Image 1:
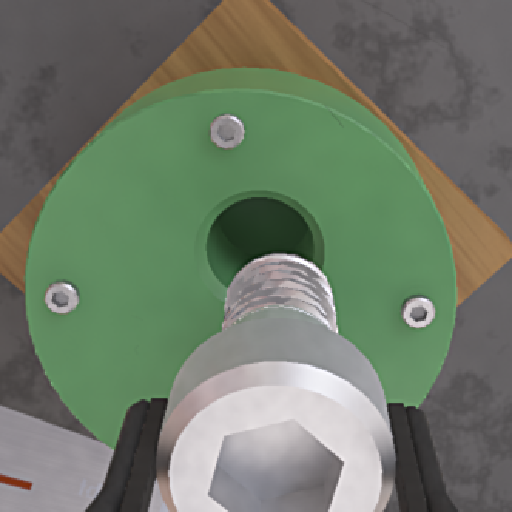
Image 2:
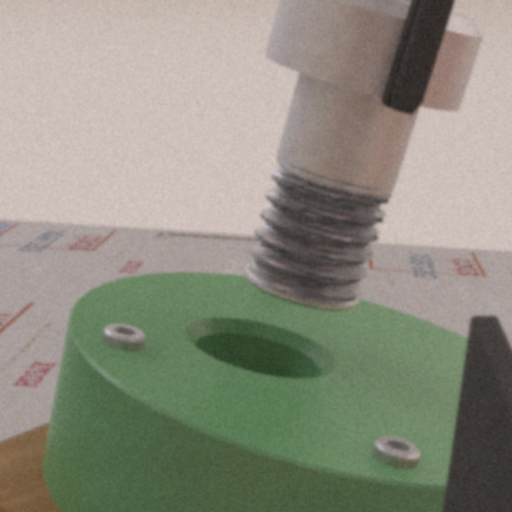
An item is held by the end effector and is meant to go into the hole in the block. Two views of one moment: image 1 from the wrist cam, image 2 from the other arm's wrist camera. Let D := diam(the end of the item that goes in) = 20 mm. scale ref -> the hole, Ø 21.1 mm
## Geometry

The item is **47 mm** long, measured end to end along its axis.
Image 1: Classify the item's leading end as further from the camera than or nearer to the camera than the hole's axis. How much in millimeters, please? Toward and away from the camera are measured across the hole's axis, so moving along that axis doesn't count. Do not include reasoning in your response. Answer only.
Further, 5 mm

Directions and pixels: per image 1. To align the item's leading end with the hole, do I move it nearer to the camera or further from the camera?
Nearer

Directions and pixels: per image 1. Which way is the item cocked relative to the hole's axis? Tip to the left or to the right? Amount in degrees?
Left, 1°

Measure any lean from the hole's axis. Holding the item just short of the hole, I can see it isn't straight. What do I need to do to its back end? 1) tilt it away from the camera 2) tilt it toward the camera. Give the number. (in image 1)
2

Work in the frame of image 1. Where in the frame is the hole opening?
(259, 252)

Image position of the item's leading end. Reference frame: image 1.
(280, 300)

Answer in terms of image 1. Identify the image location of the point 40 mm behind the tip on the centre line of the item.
(276, 441)

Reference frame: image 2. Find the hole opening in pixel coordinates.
(261, 346)

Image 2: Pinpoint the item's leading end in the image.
(299, 290)

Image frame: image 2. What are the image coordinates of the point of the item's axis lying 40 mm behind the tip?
(372, 45)

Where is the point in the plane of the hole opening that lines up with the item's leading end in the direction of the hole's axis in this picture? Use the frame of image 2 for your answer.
(286, 341)

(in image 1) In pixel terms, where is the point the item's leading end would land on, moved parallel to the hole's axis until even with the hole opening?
(281, 280)
